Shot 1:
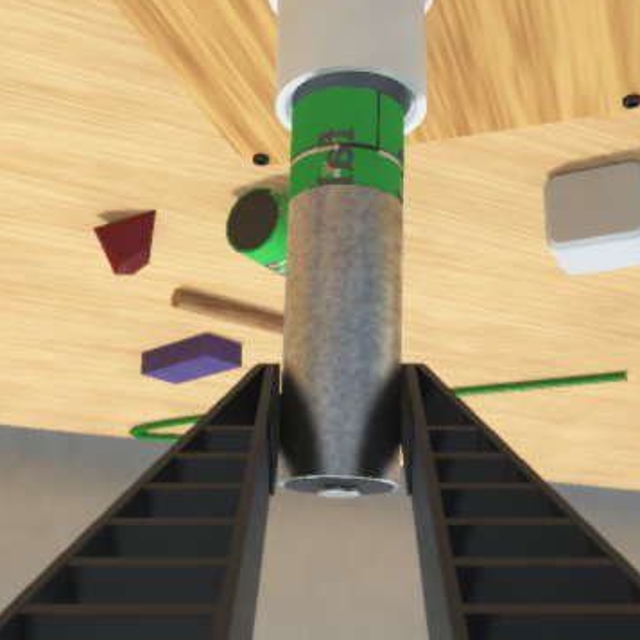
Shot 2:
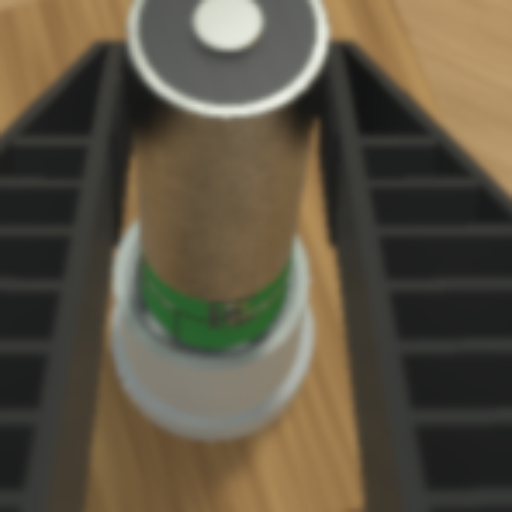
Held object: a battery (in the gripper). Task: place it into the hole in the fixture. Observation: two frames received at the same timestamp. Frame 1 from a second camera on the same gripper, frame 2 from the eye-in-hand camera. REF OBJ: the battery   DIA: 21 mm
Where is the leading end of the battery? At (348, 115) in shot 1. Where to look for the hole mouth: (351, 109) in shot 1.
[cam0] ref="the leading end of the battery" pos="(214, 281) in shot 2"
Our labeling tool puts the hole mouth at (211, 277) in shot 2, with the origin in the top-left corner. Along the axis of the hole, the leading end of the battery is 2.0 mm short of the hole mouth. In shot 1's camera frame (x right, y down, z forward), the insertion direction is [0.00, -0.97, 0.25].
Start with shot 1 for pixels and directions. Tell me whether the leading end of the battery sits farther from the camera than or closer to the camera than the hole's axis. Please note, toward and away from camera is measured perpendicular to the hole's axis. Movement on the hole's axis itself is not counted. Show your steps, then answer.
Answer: Shot 1: tip at (348, 115), hole at (351, 109)
Shot 2: tip at (214, 281), hole at (211, 277)
Let g be the gap along the axis, d the offset away from shot 1's camera, and s the offset to the right in shot 1
s ≈ -0.5 mm
In shot 1 it looks 1.0 mm out along the axis: 0.85 g + 0.52 d = 1.0
In shot 2 it looks -0.6 mm out along the axis: 0.34 g + 0.94 d + 0.02 s = -0.6
Solving: g = 2.0 mm, d = -1.4 mm
So: closer
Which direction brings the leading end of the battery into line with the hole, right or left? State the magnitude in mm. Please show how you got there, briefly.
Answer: Tip at (348, 115), hole at (351, 109)
Gap along the axis ≈ 2.0 mm
Pushed straight in, it lands at (348, 105)
Its miss has a component of 2.8 px left
Scale that way ≈ 5.33 px/mm
Offset = 2.8 / 5.33 = 0.5 mm
So: 0.5 mm right
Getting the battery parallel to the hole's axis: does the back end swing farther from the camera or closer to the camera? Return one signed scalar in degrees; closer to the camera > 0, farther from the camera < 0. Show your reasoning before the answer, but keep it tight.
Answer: Tip at (348, 115)
50 mm back along its center line: (341, 374)
If it were straight, that would be at (349, 371)
The difference has a component of 2.9 px farther from the camera
At about 1.64 px/mm, that's 2.9 / 1.64 = 1.8 mm
Its back end leans asin(1.8 / 50) = 2° that way, so its tip points closer to the camera
So: +2
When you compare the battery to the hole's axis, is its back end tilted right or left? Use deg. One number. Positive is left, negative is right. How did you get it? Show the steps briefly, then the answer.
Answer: Tip at (348, 115)
50 mm back along its center line: (341, 374)
If it were straight, that would be at (349, 371)
The difference has a component of 7.4 px left
At about 5.72 px/mm, that's 7.4 / 5.72 = 1.3 mm
Its back end leans asin(1.3 / 50) = 1° that way, so its tip points right
So: +1
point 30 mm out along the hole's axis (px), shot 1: (351, 257)
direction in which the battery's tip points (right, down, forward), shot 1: [0.03, -0.98, 0.22]
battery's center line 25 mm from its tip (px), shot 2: (218, 208)
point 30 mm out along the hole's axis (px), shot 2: (209, 196)
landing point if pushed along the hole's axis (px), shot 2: (214, 285)
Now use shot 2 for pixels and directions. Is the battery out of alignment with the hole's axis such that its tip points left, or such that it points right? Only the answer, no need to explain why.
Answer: left
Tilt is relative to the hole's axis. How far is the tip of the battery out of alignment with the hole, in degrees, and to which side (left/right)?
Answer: 2 degrees, left
